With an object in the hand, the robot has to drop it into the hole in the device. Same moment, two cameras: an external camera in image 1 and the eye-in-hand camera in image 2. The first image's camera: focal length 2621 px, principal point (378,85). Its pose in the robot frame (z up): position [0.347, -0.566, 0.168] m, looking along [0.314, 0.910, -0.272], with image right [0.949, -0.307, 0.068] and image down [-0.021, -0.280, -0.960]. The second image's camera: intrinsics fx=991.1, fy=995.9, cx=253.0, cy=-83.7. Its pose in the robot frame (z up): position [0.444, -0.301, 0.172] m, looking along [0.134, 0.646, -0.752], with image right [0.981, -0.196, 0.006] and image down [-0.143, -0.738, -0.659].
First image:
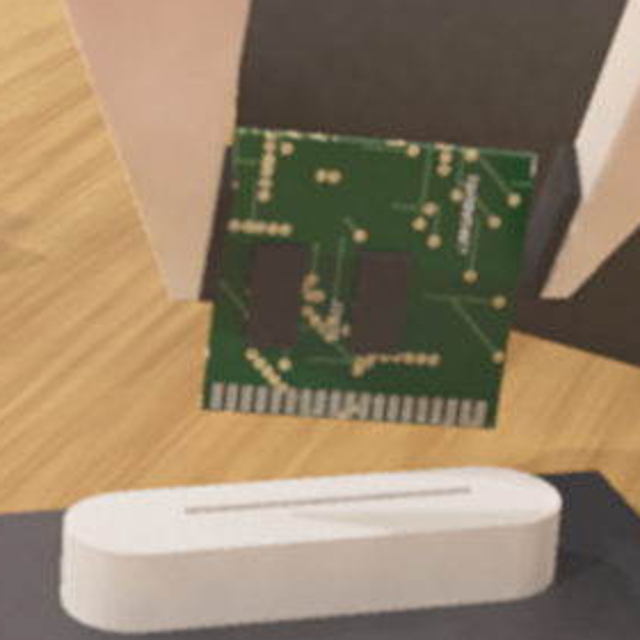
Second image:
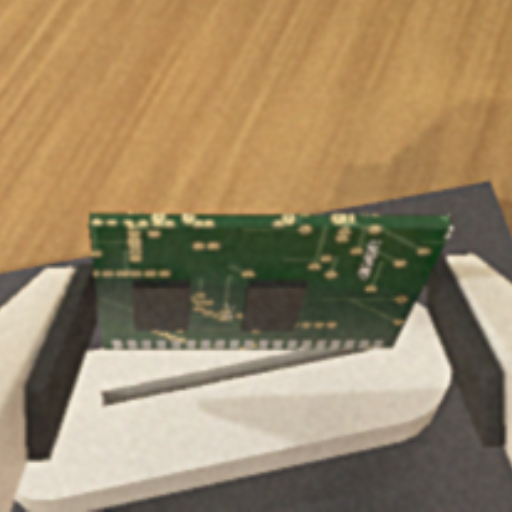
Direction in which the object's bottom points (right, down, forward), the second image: [-0.07, 0.67, 0.74]
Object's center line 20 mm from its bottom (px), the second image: (260,288)
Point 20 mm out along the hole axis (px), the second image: (238,322)
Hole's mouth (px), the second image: (239,370)
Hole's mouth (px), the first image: (331,499)
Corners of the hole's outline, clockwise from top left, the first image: (183,507), (470,486), (475,492), (187,513)
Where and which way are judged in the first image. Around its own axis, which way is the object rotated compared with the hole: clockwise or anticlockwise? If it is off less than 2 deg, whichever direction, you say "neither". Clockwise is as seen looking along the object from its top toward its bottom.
Clockwise
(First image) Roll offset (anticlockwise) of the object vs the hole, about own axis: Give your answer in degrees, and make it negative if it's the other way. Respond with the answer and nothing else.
-10
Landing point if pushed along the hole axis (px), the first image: (342,500)
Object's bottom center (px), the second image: (249,344)
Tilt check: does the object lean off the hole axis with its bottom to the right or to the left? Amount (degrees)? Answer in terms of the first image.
3 deg left
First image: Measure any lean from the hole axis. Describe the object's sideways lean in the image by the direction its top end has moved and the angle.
Right, 3°
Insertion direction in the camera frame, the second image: [-0.01, 0.66, 0.75]
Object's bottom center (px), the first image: (348,418)
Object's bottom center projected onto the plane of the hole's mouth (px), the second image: (249,371)
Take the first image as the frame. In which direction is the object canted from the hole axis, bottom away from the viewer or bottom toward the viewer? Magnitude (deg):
1 deg toward
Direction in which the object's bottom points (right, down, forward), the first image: [-0.13, 0.96, 0.25]
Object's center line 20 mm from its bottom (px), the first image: (367,279)
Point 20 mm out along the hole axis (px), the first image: (341,363)
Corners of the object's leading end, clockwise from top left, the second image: (105,338), (390,338), (391,350), (104,350)
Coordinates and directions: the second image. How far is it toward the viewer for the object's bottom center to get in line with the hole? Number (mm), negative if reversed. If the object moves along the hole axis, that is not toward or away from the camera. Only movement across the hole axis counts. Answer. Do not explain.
-0.2
